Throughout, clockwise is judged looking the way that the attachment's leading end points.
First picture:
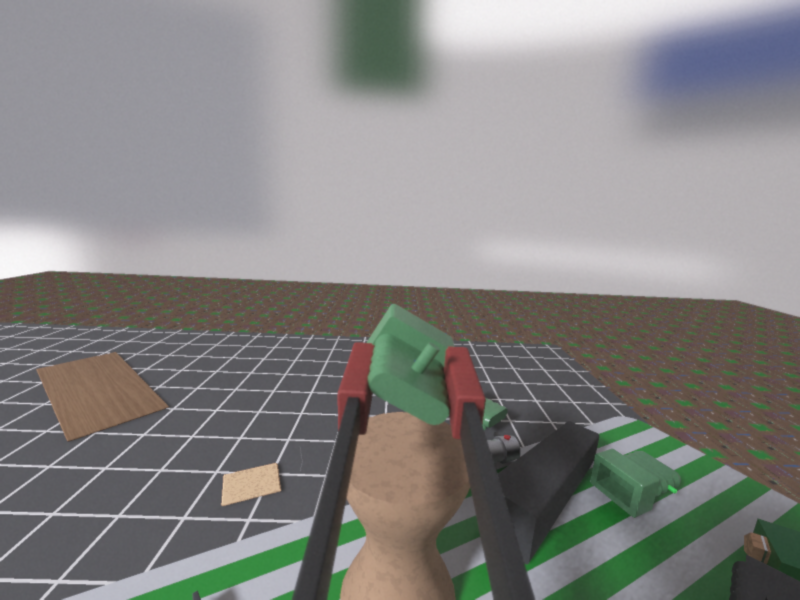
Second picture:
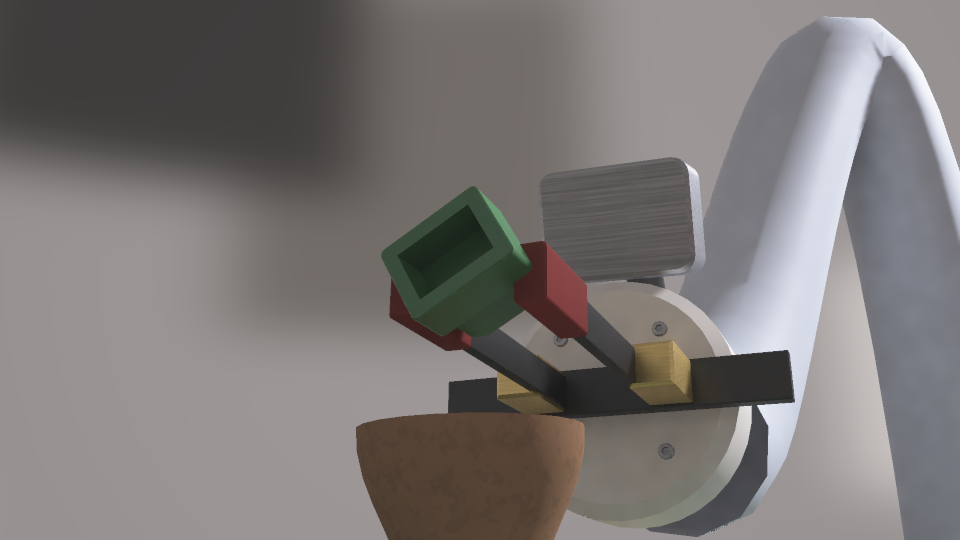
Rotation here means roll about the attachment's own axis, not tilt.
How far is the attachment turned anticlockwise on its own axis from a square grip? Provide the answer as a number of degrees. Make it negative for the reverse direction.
-29
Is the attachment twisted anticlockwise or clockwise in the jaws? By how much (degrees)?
clockwise, 29°
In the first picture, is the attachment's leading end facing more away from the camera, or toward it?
away
